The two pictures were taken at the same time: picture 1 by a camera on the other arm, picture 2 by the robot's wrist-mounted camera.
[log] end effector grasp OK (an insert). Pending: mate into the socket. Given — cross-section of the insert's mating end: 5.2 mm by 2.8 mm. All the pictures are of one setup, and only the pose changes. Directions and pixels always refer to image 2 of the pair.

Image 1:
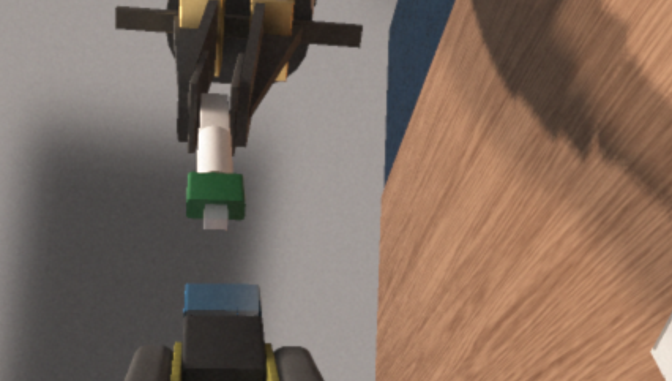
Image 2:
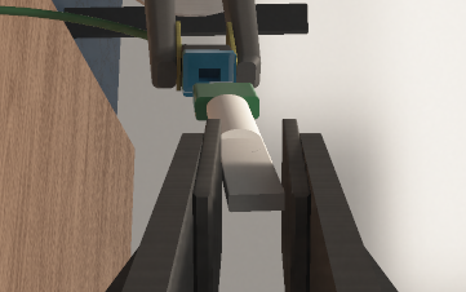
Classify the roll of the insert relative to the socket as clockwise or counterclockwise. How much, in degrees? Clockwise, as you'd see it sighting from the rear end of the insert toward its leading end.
1° counterclockwise
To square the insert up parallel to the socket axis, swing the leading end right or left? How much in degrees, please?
0°
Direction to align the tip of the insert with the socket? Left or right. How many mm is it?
1.0 mm left
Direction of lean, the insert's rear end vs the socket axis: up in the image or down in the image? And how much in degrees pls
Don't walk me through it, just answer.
4° down
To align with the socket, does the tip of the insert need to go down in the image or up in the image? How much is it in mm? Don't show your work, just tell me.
0.8 mm down
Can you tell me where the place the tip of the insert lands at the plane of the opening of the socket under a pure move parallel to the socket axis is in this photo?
(213, 71)
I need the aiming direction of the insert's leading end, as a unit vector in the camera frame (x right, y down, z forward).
[-0.10, -0.18, 0.98]

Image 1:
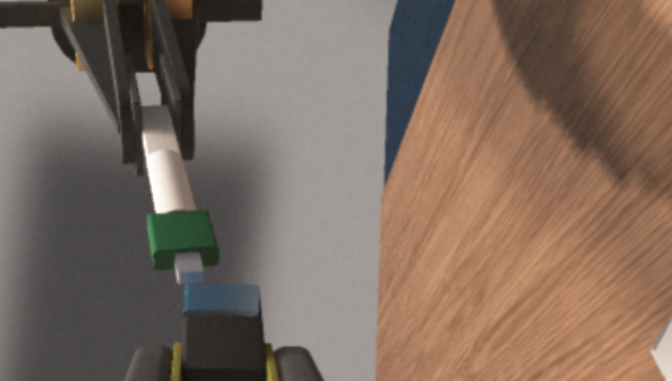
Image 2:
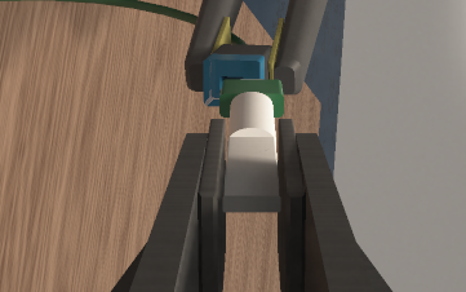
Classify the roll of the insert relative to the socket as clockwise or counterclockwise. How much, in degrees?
0°
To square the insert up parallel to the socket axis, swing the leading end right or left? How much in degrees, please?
9° right
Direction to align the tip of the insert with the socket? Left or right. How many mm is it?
6.1 mm left
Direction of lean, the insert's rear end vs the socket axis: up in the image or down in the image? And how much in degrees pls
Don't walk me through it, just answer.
0°
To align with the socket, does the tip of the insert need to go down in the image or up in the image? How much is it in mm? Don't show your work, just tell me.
1.7 mm down
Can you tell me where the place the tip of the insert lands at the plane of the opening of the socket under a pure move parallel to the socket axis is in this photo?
(256, 77)
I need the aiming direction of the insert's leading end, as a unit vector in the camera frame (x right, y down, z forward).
[0.00, -0.19, 0.98]

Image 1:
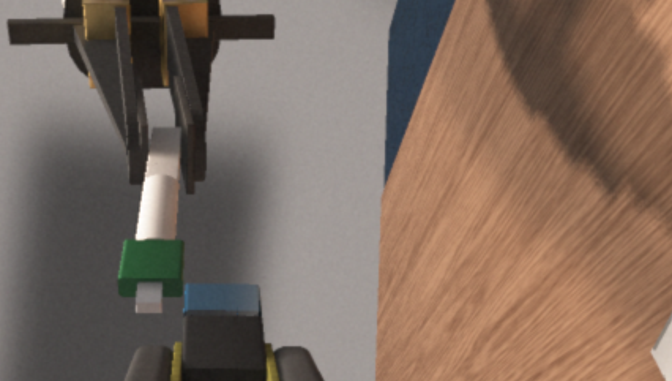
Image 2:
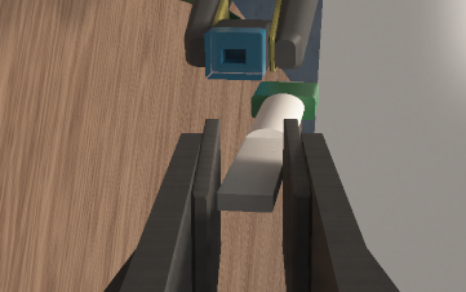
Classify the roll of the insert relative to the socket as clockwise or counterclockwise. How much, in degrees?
0°
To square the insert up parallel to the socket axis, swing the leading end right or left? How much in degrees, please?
0°
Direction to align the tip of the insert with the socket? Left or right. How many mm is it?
14.8 mm left
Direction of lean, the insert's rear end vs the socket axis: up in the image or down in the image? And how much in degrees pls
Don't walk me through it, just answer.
0°
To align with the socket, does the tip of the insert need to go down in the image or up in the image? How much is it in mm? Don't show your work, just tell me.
5.7 mm up
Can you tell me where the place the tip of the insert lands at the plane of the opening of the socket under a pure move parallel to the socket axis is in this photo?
(293, 80)
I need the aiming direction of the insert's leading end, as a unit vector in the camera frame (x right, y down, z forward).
[0.13, -0.18, 0.97]

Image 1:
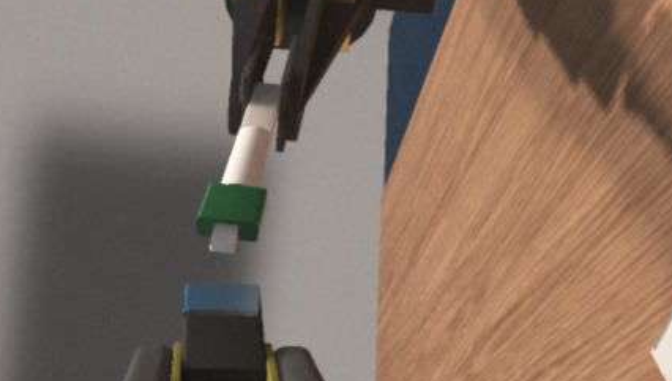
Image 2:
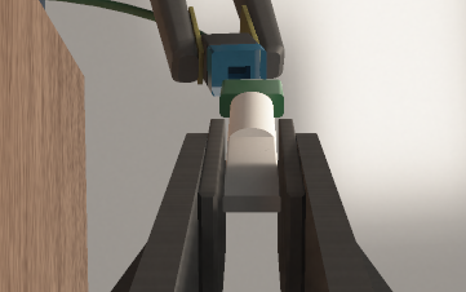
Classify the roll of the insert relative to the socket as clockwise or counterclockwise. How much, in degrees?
0°
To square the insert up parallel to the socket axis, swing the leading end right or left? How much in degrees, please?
11° left
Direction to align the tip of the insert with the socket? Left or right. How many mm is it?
0.2 mm right
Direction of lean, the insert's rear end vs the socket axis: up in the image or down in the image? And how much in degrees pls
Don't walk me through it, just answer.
2° up
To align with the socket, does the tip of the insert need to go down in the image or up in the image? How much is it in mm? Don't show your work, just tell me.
1.7 mm down
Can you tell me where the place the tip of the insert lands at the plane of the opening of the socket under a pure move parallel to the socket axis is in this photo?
(238, 66)
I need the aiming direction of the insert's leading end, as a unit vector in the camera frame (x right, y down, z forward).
[0.00, -0.19, 0.98]
